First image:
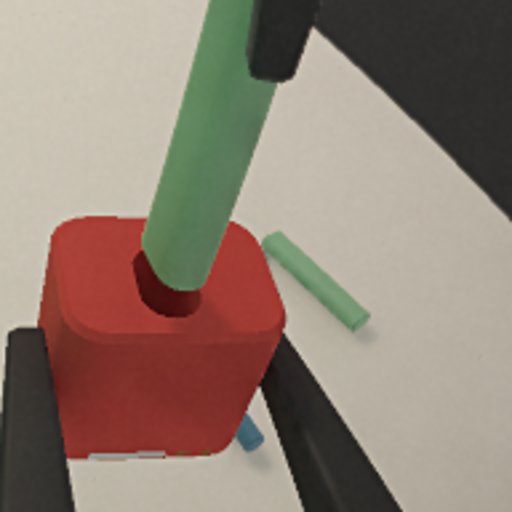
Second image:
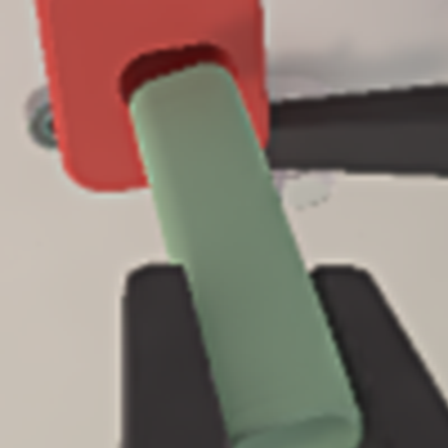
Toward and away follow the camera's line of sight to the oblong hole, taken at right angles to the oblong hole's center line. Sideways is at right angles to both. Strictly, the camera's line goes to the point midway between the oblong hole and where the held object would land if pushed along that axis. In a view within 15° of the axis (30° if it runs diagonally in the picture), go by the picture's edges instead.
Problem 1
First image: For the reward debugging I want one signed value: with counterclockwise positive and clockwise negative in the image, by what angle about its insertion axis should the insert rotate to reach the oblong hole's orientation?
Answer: -10°
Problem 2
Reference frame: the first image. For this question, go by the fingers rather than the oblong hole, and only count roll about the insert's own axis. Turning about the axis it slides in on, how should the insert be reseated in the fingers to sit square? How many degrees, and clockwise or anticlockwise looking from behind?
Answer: 23 degrees clockwise
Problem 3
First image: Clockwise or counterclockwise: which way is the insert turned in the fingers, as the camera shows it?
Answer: counterclockwise
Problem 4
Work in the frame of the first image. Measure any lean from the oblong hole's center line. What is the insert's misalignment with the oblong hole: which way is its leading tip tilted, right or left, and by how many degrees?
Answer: Left, 3 degrees
